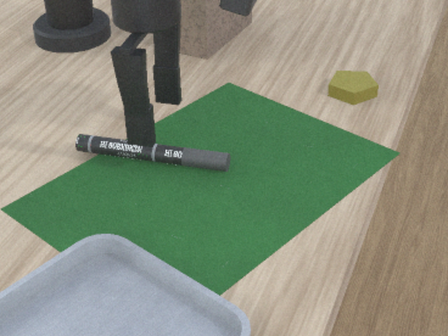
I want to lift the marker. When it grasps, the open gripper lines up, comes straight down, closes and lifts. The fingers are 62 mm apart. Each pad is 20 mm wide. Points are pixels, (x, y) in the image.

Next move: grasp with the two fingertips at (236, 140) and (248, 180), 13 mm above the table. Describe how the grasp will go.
A finger catches its edge, and pushes it aside.
